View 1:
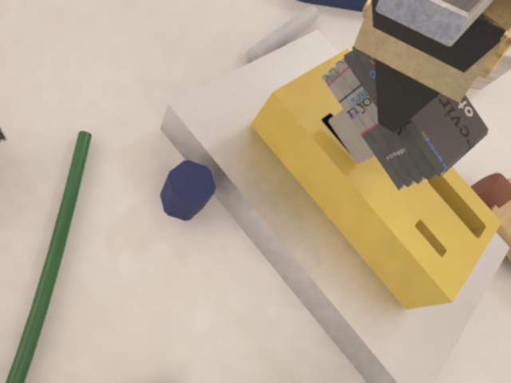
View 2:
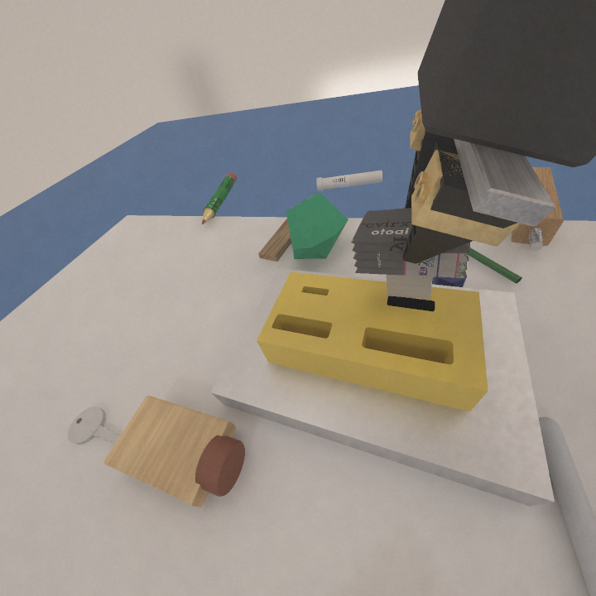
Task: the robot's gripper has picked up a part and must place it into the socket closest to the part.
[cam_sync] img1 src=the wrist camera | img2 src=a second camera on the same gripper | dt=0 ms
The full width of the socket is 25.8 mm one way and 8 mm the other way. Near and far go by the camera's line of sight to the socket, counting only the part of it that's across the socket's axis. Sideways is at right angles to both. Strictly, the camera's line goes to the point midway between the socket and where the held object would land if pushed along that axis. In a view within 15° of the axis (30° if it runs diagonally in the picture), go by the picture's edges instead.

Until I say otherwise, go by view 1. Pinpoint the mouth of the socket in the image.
(344, 137)
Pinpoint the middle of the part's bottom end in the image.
(346, 139)
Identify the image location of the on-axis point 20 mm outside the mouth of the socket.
(372, 112)
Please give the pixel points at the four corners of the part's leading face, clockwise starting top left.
(328, 121), (336, 116), (364, 157), (356, 163)
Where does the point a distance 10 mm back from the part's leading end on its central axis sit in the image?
(360, 131)
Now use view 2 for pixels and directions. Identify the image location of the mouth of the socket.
(410, 303)
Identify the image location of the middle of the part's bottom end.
(408, 294)
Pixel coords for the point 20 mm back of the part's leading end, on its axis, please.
(409, 266)
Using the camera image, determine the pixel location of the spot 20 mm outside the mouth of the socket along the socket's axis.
(415, 279)
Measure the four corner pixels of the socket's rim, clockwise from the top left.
(388, 295), (435, 301), (434, 311), (386, 305)
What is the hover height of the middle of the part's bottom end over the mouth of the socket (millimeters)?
3.4
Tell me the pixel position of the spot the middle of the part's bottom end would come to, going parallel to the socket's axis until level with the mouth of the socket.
(407, 298)
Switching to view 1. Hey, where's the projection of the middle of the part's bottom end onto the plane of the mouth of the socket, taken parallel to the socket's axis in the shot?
(342, 143)
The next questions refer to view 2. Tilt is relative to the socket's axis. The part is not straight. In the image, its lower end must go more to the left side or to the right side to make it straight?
left
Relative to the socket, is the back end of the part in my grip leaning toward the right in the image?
No
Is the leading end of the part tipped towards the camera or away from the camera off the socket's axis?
towards
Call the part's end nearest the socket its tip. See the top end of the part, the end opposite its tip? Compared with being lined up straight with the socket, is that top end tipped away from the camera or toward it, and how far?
Away from the camera, 6 degrees.
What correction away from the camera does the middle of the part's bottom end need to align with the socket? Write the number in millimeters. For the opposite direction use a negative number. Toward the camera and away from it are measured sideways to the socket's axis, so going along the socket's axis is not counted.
-3.4
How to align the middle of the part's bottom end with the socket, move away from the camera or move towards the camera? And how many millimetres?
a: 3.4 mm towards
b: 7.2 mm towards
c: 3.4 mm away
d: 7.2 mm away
a
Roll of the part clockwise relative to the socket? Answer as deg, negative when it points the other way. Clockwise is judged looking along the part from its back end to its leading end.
3
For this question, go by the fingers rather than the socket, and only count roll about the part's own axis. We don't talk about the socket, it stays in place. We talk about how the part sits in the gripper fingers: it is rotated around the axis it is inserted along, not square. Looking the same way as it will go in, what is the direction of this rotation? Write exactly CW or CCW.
CW
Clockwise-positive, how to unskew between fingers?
-7°
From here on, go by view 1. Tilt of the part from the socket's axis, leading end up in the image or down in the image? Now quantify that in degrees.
6 degrees up
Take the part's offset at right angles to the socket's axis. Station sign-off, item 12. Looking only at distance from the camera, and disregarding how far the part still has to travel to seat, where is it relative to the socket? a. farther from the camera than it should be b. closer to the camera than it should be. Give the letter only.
b
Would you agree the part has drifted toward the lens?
Yes
